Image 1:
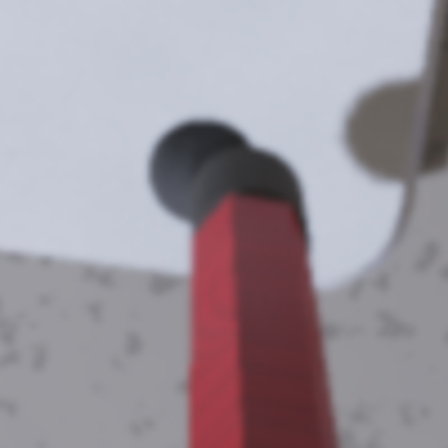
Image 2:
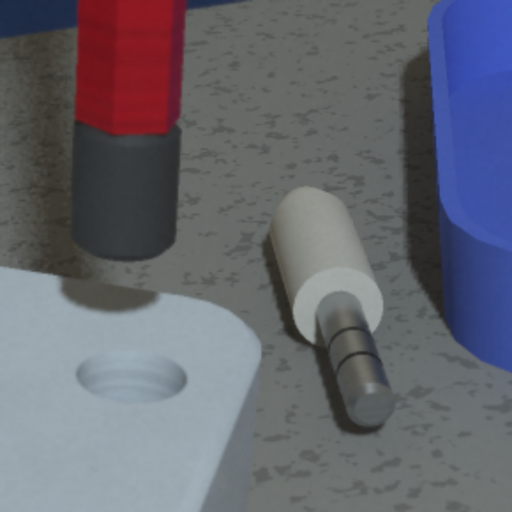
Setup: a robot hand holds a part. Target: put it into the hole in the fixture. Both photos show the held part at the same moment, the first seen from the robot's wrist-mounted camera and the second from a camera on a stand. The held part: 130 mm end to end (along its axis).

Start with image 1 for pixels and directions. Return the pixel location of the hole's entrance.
x=204, y=172
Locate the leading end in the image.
x=246, y=197
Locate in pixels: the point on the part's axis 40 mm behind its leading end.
x=260, y=386
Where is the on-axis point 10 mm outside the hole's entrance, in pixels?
x=198, y=209
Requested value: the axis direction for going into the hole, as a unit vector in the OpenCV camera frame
[0.01, -0.23, 0.97]
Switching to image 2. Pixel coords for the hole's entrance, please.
x=131, y=376
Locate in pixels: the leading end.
x=122, y=245
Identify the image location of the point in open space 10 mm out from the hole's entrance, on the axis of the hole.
x=137, y=285
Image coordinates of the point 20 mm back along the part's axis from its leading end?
x=131, y=46
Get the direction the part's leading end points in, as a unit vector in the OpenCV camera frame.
[-0.13, 0.89, 0.44]
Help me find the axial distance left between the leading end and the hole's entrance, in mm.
11.9 mm
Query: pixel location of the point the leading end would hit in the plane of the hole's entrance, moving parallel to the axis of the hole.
x=117, y=353
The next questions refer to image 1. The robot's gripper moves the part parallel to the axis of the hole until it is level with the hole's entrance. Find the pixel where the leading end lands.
x=250, y=153
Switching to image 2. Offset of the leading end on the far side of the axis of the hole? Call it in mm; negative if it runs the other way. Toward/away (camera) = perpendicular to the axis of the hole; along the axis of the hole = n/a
4.5
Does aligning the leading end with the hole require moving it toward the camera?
Yes
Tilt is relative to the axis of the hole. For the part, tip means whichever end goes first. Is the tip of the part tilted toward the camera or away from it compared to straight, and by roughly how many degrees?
Toward the camera, 3°
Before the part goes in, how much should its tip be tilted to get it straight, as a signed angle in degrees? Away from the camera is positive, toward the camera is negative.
+3°
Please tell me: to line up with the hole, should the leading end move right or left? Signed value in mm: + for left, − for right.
-1.6
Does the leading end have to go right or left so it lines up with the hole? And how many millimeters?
Right, 1.6 mm
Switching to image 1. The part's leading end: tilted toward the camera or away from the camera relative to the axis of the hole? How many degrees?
Away, 1°
